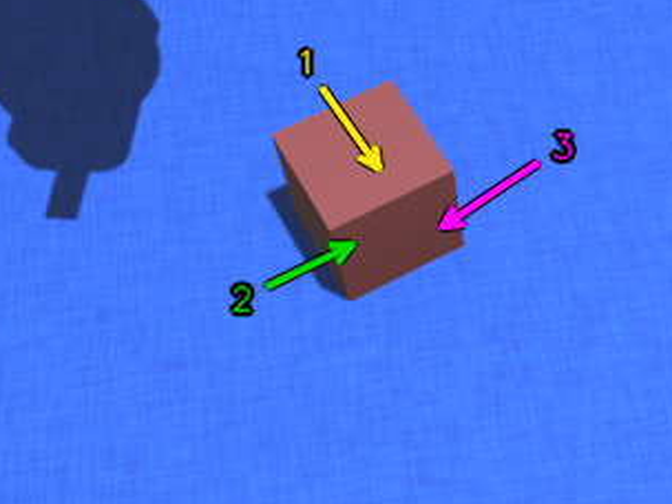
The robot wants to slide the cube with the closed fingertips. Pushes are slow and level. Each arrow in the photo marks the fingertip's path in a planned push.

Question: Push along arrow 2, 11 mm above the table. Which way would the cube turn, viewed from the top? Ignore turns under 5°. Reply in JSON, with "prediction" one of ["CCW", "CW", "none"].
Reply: {"prediction": "CCW"}

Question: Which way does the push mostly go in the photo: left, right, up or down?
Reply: right
